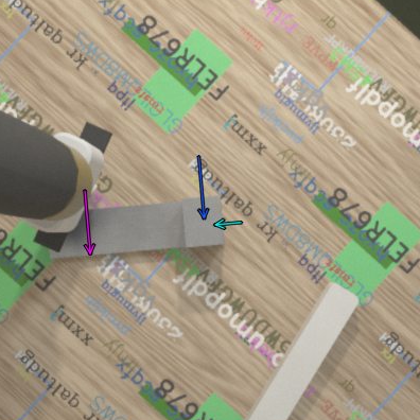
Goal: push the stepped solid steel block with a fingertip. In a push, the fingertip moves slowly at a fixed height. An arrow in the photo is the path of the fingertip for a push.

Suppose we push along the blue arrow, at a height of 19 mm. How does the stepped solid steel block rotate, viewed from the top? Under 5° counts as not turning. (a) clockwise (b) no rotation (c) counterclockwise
a
